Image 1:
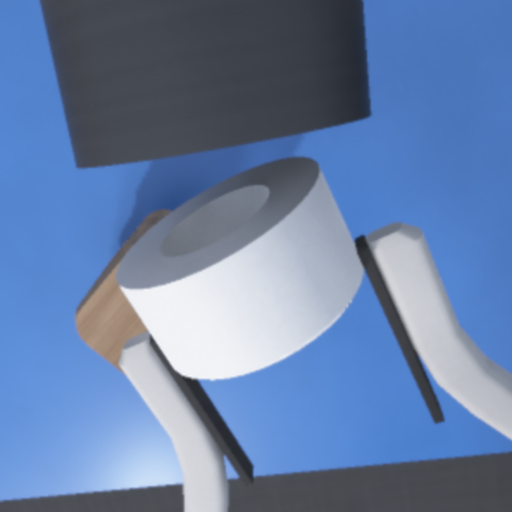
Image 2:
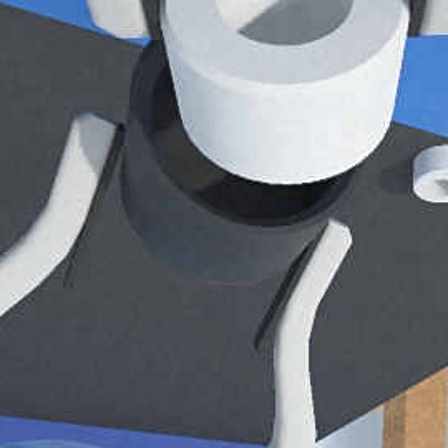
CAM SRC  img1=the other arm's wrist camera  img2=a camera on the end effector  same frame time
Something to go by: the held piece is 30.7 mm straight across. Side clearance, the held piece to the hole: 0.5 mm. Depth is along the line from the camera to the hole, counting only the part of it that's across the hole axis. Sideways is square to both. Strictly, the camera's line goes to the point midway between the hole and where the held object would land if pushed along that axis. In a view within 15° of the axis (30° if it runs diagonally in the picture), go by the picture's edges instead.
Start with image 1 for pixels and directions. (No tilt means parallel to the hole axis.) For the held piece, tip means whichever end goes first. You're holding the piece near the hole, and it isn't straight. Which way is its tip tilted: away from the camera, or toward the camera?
toward
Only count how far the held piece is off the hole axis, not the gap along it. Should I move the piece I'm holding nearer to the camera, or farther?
I should move it farther.
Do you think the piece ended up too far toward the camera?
Yes
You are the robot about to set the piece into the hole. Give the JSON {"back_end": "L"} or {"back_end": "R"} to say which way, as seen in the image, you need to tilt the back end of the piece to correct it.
{"back_end": "L"}
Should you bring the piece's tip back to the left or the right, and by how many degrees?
The right, 19.5°
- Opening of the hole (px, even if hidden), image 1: (220, 140)
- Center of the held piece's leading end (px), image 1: (213, 220)
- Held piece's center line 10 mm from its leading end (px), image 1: (246, 280)
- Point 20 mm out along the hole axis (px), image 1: (242, 288)
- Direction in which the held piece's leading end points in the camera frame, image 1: [-0.49, -0.75, -0.45]
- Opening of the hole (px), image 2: (254, 118)
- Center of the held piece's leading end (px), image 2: (286, 97)
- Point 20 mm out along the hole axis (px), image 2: (293, 33)
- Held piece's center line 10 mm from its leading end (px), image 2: (285, 36)
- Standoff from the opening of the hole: 10 mm
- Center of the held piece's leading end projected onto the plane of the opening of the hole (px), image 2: (268, 133)
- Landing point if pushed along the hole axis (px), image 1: (201, 144)
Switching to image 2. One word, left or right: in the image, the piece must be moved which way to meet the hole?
left
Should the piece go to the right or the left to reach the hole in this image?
The left
